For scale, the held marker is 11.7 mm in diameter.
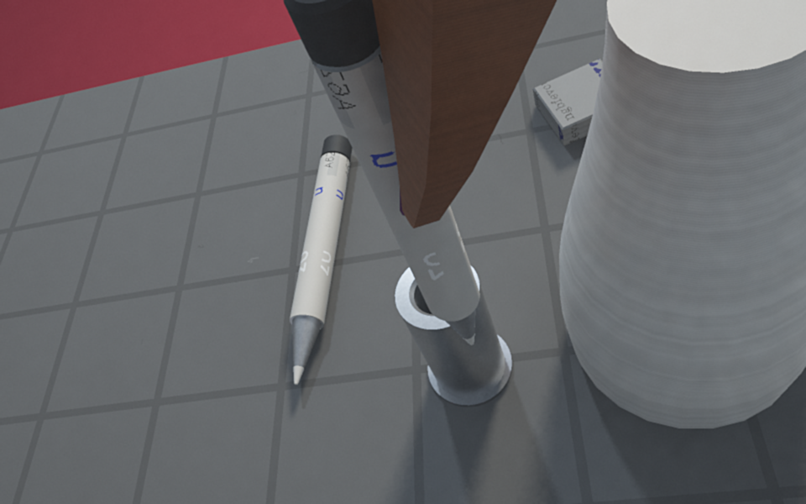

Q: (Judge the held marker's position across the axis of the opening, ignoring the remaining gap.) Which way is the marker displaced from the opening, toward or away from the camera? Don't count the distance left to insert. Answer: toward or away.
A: toward
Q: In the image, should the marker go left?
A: Yes
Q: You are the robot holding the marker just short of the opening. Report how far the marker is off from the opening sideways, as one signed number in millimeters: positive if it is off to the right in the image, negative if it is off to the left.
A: +3.0 mm
